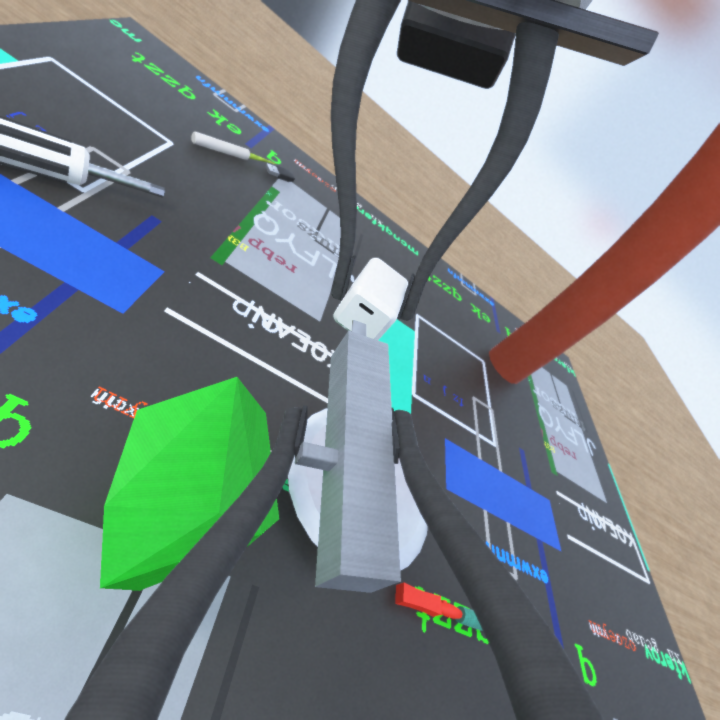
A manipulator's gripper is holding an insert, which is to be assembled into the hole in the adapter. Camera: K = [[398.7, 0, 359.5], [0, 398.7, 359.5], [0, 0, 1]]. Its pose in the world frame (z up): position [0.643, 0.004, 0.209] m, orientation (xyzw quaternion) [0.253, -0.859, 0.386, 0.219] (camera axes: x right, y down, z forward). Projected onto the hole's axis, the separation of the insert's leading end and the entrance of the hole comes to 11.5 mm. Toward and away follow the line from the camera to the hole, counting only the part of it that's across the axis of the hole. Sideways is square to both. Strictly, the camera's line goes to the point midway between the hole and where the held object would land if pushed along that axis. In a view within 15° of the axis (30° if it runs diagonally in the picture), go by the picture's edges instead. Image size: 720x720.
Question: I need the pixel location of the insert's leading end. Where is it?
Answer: (359, 322)
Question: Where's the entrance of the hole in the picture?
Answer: (366, 308)
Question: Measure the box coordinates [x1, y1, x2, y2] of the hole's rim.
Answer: [358, 302, 373, 314]
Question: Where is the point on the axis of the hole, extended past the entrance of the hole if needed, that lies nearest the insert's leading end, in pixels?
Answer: (359, 322)
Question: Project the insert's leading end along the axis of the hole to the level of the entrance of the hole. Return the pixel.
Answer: (366, 309)
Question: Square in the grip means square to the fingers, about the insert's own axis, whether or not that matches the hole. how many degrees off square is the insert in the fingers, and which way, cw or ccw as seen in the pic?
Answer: 24.1° cw
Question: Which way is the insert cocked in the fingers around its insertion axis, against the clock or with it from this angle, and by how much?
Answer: With the clock, 24.1°
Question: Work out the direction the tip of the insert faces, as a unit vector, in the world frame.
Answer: [0.34, -0.94, 0.04]
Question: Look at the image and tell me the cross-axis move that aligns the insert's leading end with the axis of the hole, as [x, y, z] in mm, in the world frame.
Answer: [0.0, 0.0, 0.1]
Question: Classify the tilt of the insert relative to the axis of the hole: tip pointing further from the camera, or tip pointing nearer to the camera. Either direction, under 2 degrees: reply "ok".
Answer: Nearer
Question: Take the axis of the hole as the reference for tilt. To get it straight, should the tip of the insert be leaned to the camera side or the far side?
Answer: Lean it 9.8° to the far side.
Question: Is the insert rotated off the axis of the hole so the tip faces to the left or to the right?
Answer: Left
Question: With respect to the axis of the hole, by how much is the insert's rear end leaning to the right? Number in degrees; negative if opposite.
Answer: 18.3
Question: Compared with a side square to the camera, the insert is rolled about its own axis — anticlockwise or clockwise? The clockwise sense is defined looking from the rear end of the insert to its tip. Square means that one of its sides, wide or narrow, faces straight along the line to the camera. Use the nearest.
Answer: Clockwise
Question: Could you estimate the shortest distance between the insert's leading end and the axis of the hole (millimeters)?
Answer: 0.1
